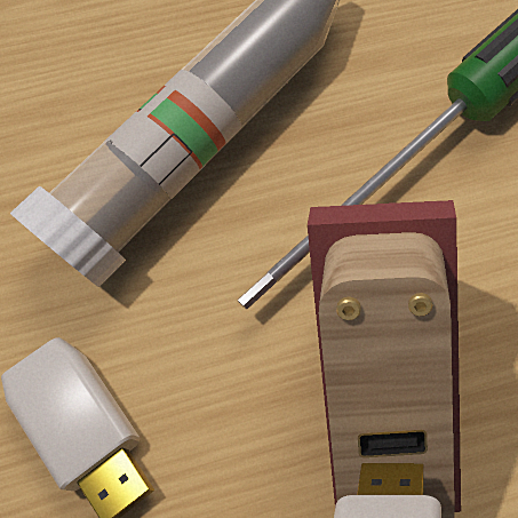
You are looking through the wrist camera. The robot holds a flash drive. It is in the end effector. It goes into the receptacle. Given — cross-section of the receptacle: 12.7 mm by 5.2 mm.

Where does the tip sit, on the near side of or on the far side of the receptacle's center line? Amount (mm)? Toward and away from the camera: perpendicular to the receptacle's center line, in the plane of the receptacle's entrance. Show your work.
Tip at (392, 472), receptacle at (392, 443)
Gap along the axis ≈ 4.7 mm
Pushed straight in, it lands at (392, 455)
Its miss has a component of 11.2 px to the far side
Scale that way ≈ 3.96 px/mm
Offset = 11.2 / 3.96 = 2.8 mm
So: 2.8 mm to the far side

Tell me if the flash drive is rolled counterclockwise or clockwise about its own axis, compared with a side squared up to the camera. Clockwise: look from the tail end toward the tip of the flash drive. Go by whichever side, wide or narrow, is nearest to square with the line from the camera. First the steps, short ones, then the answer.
Across its tip, its midline runs from (361, 472) to (423, 472)
Square to the camera, that would run from (361, 469) to (423, 474)
So it's rolled about 5° counterclockwise
So: counterclockwise

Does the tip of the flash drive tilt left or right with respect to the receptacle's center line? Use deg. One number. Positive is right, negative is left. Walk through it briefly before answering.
Tip at (392, 472)
10 mm back along its center line: (389, 508)
If it were straight, that would be at (393, 511)
The difference has a component of 3.8 px left
At about 5.51 px/mm, that's 3.8 / 5.51 = 0.7 mm
Its tail end leans asin(0.7 / 10) = 4° that way, so its tip points right
So: 4

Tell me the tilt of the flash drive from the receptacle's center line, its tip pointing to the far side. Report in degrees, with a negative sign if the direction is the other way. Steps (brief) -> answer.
If it were straight, the flash drive would be seen about 43° from end-on
It's seen about 39° from end-on
Its tail end leans 43 - 39 = 4° to the near side, so its tip points to the far side
So: 4
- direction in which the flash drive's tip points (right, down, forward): [0.00, -0.33, 0.94]
